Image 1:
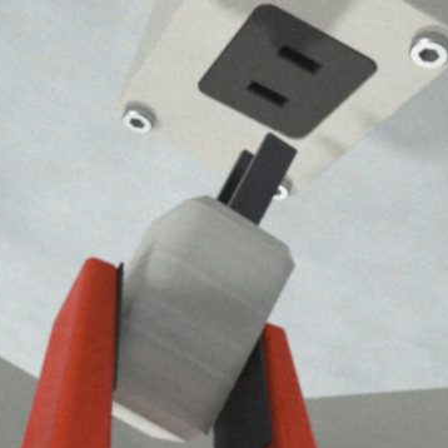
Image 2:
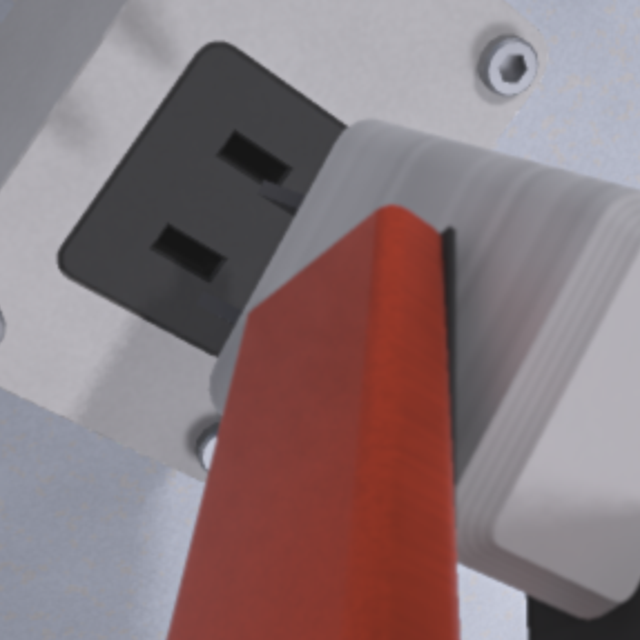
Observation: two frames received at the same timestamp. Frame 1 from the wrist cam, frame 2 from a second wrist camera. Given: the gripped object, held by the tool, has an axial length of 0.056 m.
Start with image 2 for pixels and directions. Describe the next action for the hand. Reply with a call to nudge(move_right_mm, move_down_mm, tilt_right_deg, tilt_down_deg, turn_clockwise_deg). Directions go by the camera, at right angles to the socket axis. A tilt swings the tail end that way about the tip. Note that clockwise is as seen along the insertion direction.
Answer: nudge(1.1, 1.1, -15, 6, 0)
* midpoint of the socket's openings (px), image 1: [282, 77]
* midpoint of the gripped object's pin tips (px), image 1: [269, 149]
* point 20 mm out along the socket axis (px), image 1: [256, 164]
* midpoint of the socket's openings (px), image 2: [221, 208]
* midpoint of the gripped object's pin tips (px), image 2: [251, 255]
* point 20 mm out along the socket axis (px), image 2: [275, 278]
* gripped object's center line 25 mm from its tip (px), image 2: [394, 318]
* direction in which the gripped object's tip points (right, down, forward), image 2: [-0.63, -0.29, 0.72]
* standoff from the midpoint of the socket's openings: 15.8 mm
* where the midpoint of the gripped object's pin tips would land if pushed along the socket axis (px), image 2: [210, 200]
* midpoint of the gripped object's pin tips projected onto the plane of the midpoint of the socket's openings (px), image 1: [289, 81]
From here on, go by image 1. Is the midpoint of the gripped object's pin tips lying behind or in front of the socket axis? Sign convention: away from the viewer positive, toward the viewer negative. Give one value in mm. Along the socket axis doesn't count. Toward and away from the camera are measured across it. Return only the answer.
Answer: 0.6
